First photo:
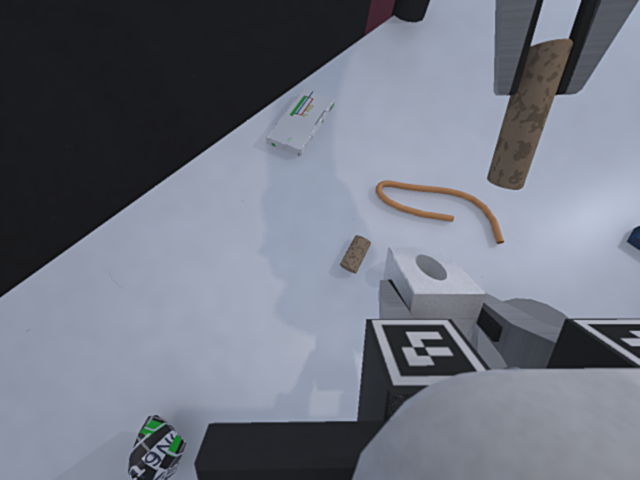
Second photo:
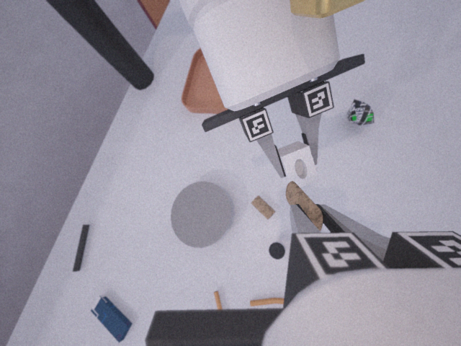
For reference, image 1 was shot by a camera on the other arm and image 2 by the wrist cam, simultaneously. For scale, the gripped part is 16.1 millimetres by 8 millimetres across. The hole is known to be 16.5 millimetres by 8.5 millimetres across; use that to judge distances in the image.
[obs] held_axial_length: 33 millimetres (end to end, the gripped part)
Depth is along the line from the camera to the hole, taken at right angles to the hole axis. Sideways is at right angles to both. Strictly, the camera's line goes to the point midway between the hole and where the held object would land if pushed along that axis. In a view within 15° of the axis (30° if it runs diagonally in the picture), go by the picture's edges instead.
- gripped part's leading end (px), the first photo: (503, 183)
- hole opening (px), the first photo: (430, 266)
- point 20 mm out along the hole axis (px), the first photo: (443, 209)
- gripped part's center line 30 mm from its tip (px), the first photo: (541, 61)
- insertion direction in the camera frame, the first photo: [-0.02, 0.90, 0.43]
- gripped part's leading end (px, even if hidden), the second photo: (291, 192)
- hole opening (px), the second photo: (301, 169)
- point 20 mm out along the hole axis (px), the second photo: (312, 178)
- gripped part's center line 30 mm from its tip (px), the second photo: (311, 218)
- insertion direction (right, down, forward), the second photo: [-0.01, -0.31, 0.95]
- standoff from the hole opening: 28 mm
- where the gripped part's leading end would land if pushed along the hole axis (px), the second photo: (280, 177)
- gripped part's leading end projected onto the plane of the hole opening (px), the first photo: (477, 265)

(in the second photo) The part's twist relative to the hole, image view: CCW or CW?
CW

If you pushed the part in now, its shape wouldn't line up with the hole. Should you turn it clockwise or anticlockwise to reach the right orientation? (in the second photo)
Turn it anticlockwise.

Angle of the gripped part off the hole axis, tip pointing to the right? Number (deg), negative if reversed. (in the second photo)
-0.1

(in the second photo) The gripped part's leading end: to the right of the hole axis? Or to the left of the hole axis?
left

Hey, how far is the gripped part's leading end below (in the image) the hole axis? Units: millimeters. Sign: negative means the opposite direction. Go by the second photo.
7

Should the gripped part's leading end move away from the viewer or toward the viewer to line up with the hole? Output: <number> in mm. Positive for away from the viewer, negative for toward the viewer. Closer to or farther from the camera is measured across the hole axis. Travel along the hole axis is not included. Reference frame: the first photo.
-9

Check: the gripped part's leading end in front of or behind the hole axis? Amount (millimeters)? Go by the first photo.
behind, 9 mm

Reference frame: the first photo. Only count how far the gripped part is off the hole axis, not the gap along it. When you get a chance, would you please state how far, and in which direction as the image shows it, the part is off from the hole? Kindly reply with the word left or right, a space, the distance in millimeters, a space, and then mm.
right 14 mm
